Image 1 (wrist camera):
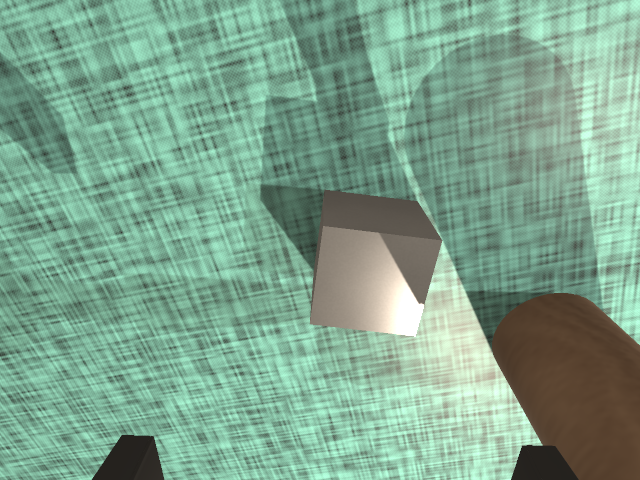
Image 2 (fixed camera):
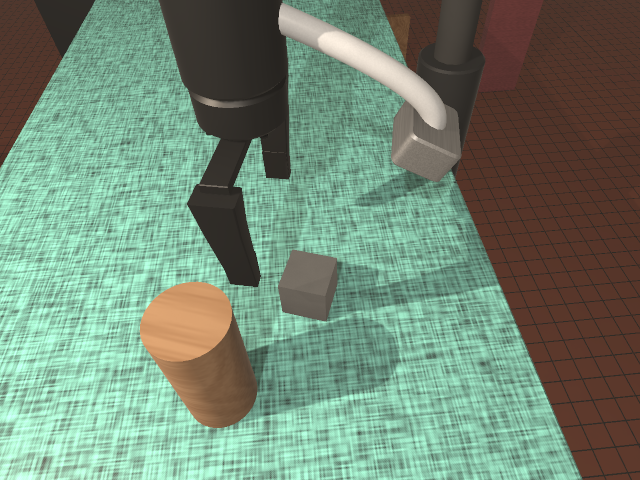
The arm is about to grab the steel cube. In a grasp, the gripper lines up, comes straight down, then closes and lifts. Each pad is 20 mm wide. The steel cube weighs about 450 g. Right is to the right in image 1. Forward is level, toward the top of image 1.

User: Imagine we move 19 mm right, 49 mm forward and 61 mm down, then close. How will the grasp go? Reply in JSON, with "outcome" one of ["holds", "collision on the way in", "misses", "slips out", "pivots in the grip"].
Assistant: {"outcome": "holds"}

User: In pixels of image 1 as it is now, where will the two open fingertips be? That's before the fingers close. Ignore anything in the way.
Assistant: (252, 219) and (522, 223)

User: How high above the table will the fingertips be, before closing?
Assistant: 19 mm

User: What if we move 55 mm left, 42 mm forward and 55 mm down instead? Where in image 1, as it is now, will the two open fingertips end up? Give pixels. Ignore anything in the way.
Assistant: (51, 241) and (320, 246)

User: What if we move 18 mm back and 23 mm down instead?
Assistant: (194, 431) and (474, 438)

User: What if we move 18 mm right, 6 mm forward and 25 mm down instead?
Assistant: (240, 379) and (541, 386)

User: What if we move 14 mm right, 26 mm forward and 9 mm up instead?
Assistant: (186, 422) and (617, 433)
